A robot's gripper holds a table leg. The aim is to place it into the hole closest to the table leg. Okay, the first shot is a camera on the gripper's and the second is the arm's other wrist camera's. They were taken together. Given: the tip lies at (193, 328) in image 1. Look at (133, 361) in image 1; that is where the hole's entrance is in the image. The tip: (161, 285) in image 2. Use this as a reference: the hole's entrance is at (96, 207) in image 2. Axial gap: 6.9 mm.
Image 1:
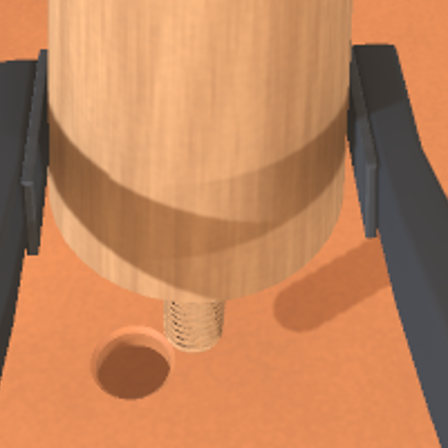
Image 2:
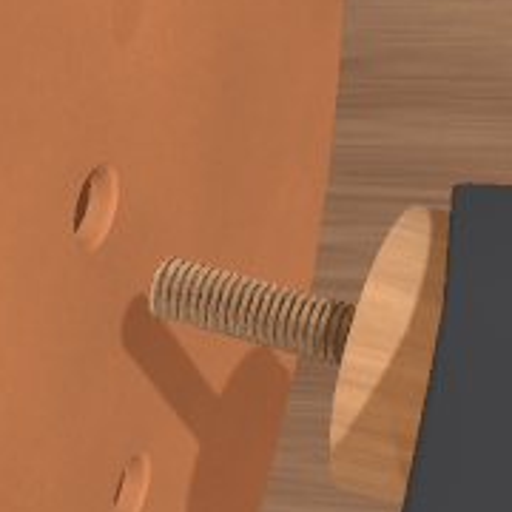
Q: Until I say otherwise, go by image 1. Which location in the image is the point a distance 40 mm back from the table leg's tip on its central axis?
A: (200, 36)

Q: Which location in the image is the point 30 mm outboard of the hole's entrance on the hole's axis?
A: (117, 162)

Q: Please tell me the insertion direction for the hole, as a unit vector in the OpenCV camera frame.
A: [0.00, 0.81, 0.59]

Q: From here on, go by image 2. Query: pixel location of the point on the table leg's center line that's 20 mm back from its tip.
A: (363, 340)

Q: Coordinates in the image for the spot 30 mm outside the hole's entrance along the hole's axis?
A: (402, 277)

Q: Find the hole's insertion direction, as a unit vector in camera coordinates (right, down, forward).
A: [-0.96, -0.20, 0.21]

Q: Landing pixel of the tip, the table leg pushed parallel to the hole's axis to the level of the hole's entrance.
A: (94, 269)

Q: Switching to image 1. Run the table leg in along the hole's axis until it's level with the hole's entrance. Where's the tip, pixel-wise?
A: (195, 370)

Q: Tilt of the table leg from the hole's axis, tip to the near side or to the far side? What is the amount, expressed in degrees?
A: 0°

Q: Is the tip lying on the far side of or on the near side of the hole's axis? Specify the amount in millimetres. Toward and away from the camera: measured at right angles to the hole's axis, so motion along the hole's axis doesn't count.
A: Near side, 1.6 mm

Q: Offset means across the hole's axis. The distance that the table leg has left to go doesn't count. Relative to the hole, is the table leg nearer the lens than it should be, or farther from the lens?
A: Nearer

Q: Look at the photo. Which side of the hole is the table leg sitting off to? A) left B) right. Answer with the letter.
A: B
